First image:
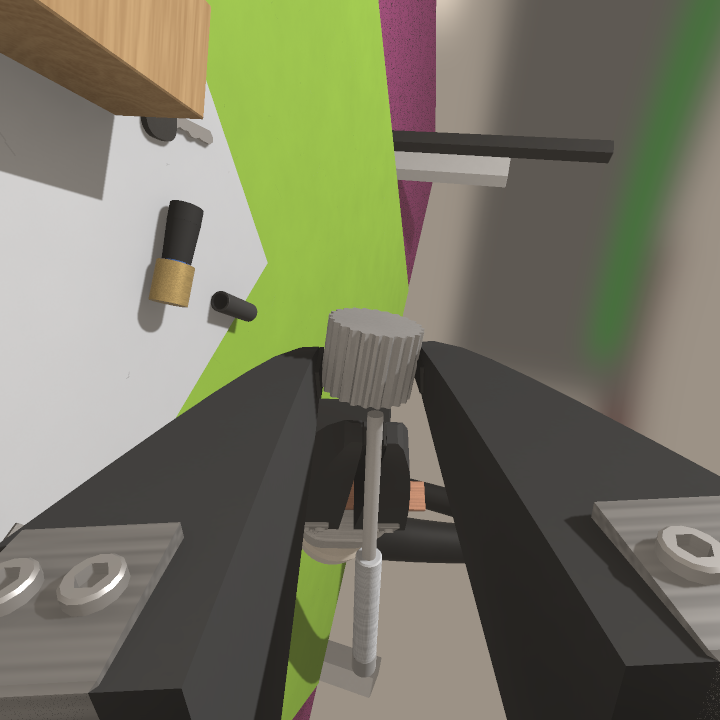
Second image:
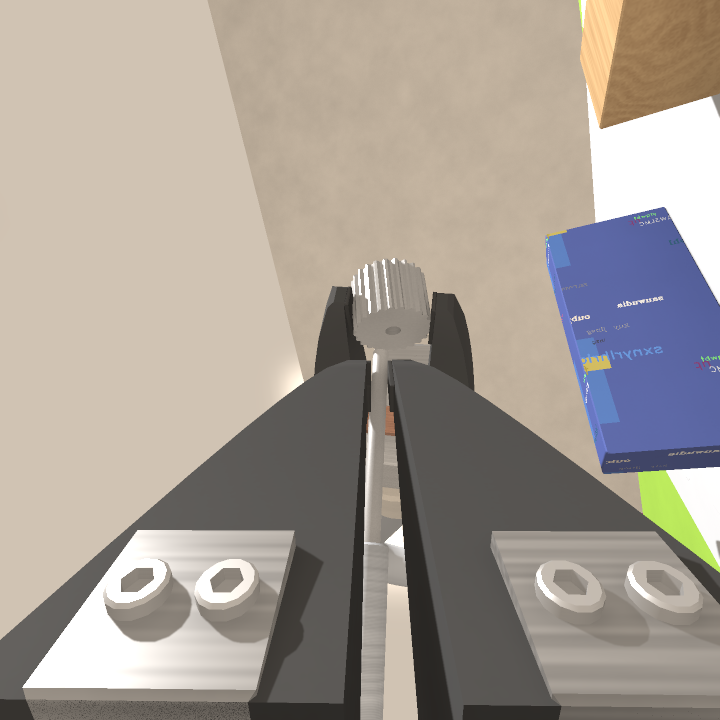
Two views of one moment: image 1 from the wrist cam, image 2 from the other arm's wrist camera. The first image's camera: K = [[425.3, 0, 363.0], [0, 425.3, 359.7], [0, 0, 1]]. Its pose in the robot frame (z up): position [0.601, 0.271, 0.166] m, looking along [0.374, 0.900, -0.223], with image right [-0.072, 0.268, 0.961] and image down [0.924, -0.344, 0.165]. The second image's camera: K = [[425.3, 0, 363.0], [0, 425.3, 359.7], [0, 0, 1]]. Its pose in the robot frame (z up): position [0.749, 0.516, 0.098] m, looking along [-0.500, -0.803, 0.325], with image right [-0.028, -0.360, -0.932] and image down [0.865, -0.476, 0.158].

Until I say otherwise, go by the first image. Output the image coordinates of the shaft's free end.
[375, 414]
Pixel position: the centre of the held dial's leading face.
[365, 387]
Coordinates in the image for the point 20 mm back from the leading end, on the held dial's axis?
[375, 328]
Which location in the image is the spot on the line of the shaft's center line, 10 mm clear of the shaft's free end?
[376, 387]
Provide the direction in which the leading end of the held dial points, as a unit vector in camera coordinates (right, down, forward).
[-0.16, 0.92, 0.35]
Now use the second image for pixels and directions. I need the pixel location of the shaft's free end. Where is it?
[380, 352]
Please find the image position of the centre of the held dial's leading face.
[393, 330]
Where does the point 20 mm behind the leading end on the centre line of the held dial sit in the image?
[388, 288]
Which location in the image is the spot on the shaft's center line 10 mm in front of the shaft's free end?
[382, 329]
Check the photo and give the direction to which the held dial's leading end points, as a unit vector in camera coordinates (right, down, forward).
[0.06, 0.87, -0.49]
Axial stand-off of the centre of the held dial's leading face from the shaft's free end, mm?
11.1 mm
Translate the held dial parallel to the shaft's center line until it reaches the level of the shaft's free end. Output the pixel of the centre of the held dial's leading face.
[392, 356]
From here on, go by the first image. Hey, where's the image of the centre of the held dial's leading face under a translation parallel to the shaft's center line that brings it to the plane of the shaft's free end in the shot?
[364, 417]
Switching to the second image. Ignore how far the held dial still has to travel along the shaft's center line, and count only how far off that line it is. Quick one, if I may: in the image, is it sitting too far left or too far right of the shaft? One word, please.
right
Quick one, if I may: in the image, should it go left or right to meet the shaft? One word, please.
left
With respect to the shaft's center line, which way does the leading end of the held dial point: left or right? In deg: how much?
Right, 7°
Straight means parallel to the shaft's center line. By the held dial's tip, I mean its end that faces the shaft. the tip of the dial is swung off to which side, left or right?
right
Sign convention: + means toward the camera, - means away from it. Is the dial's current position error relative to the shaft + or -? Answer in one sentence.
The error is -.
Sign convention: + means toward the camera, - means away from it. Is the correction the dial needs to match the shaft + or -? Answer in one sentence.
The correction is +.
